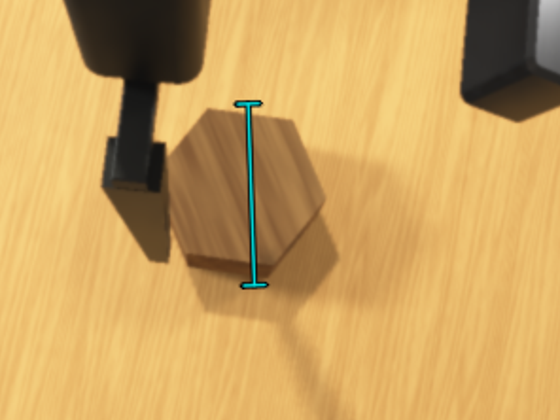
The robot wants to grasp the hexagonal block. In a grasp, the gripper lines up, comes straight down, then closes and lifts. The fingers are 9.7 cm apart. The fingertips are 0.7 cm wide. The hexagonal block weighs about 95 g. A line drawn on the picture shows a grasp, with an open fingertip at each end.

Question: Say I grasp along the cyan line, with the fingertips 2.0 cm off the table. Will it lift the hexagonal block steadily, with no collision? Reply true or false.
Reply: true
